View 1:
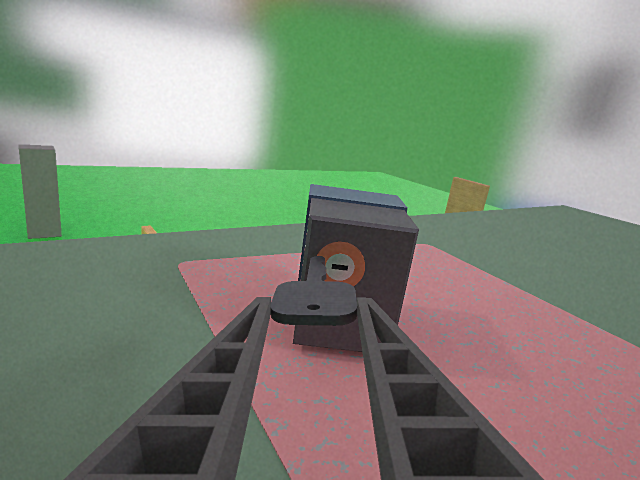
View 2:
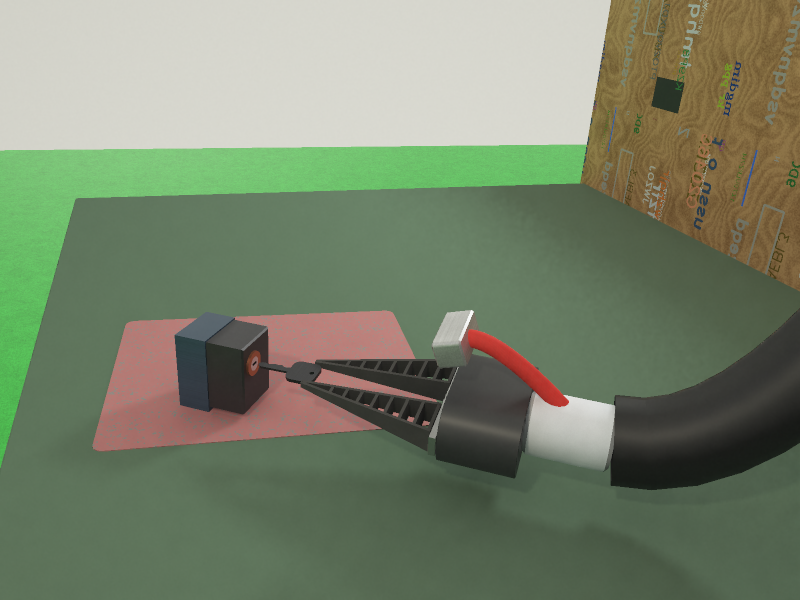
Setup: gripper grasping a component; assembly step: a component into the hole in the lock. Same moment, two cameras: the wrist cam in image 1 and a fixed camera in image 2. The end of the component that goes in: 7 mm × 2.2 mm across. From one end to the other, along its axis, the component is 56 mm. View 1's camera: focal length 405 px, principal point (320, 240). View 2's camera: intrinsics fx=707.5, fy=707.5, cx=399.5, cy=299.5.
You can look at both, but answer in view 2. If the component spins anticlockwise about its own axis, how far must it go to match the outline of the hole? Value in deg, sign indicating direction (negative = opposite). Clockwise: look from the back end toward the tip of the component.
-7
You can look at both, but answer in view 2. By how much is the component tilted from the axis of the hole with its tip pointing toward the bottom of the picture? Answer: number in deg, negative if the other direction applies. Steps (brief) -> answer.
Tip at (259, 364)
50 mm back along its center line: (311, 374)
If it were straight, that would be at (312, 375)
The difference has a component of 1.1 px toward the top of the picture
At about 1.18 px/mm, that's 1.1 / 1.18 = 0.9 mm
Its back end leans asin(0.9 / 50) = 1° that way, so its tip points toward the bottom of the picture
Final answer: 1
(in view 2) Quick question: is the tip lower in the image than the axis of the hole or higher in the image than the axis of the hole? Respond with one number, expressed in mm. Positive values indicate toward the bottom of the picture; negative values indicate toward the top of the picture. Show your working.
Tip at (259, 364), hole at (254, 363)
Gap along the axis ≈ 9.9 mm
Pushed straight in, it lands at (248, 361)
Its miss has a component of 0.3 px toward the top of the picture
Scale that way ≈ 1.14 px/mm
Offset = 0.3 / 1.14 = 0.3 mm
Final answer: -0.3
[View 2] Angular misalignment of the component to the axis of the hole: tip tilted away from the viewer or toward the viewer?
Away
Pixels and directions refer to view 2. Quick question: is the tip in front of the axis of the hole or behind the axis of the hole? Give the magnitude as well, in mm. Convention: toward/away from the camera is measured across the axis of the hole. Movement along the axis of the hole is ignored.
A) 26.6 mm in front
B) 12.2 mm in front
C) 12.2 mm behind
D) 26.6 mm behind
B
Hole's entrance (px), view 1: (339, 267)
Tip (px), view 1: (319, 258)
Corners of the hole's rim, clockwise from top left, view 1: (332, 263), (348, 265), (347, 270), (331, 268)
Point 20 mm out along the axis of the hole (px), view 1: (342, 286)
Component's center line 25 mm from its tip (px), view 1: (317, 280)
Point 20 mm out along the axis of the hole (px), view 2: (275, 367)
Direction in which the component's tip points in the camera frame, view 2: [-0.94, -0.15, 0.30]
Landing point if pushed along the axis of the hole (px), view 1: (319, 250)
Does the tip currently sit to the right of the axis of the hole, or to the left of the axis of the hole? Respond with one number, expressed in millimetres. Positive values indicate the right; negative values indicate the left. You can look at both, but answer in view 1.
-8.7
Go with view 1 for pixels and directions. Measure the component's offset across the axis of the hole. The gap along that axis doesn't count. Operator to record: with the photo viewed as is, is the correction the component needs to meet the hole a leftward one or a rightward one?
Rightward
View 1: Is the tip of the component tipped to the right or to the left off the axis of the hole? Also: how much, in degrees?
1 degree right
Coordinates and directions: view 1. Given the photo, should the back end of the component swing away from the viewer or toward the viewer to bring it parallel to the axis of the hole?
Away
